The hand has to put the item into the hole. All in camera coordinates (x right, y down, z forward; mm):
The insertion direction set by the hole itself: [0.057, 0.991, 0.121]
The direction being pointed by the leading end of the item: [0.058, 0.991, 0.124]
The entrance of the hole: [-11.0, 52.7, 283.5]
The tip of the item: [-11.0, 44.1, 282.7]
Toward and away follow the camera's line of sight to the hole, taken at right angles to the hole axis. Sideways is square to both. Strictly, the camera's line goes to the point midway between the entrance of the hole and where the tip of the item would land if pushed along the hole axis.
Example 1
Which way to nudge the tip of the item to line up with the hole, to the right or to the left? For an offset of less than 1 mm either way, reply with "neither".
neither
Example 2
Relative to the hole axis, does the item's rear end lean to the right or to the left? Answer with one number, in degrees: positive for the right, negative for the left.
0
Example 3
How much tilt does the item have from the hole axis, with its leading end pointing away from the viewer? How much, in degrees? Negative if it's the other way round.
0
